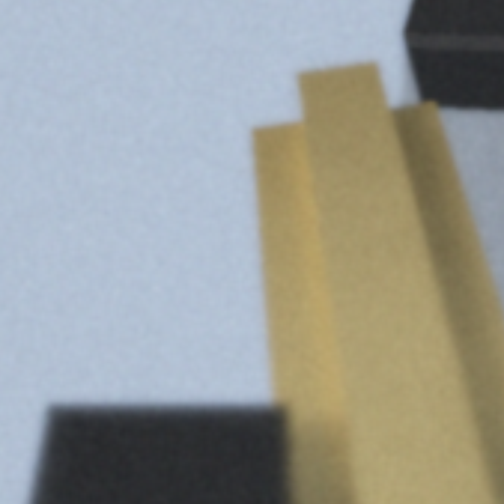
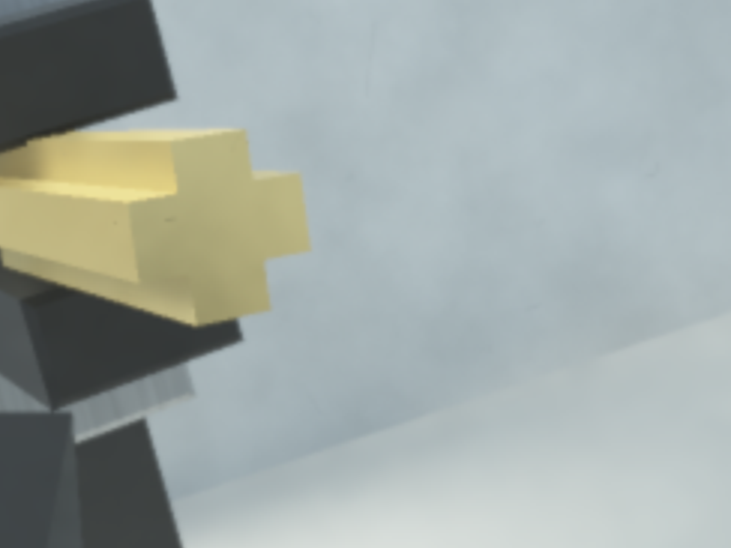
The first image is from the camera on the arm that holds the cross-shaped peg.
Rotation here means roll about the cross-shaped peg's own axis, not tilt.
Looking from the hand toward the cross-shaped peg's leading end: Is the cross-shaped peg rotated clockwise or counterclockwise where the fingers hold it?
counterclockwise
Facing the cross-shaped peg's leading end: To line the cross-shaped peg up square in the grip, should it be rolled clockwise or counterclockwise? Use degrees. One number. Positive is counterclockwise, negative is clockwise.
8
